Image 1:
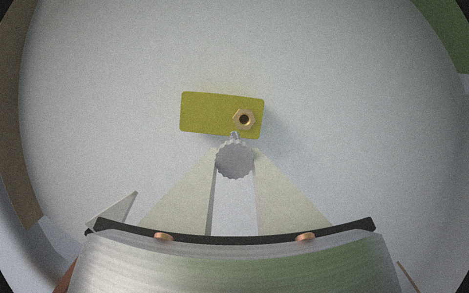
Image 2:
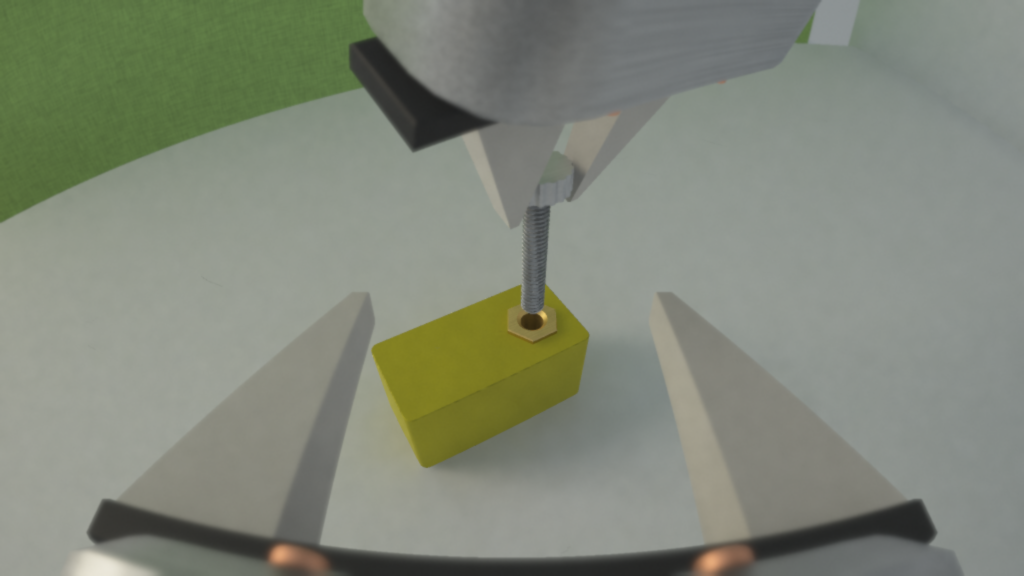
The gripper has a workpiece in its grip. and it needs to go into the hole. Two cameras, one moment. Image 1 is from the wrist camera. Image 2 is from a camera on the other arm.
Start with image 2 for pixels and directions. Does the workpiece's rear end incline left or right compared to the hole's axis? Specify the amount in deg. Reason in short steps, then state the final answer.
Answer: Tip at (532, 305)
30 mm back along its center line: (535, 237)
If it were straight, that would be at (535, 237)
The difference has a component of 0.2 px left
At about 3.34 px/mm, that's 0.2 / 3.34 = 0.1 mm
Its rear end leans asin(0.1 / 30) = 0° that way
=> 0°
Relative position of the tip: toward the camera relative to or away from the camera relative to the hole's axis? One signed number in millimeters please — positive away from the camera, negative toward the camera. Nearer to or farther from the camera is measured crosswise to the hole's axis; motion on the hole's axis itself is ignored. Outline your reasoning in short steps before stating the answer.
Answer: Tip at (532, 305), hole at (532, 319)
Gap along the axis ≈ 22.2 mm
Pushed straight in, it lands at (530, 345)
Its miss has a component of 26.7 px toward the camera
Scale that way ≈ 2.0 px/mm
Offset = 26.7 / 2.0 = 13.4 mm
=> -13.4
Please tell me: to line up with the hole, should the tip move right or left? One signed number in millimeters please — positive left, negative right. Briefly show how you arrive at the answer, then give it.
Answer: Tip at (532, 305), hole at (532, 319)
Gap along the axis ≈ 22.2 mm
Pushed straight in, it lands at (530, 345)
Its miss has a component of 0.3 px left
Scale that way ≈ 2.6 px/mm
Offset = 0.3 / 2.6 = 0.1 mm
=> -0.1
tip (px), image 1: (234, 135)
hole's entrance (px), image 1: (244, 119)
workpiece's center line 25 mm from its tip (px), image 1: (234, 144)
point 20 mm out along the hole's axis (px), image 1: (245, 122)
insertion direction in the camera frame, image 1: [0.00, -0.29, 0.96]
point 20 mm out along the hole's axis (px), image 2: (533, 282)
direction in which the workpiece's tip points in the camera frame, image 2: [0.00, 0.70, 0.71]
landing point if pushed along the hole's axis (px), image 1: (234, 130)
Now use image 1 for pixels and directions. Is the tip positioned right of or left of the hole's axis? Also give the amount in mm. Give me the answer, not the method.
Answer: 8.8 mm left
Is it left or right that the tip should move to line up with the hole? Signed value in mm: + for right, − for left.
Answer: +8.8
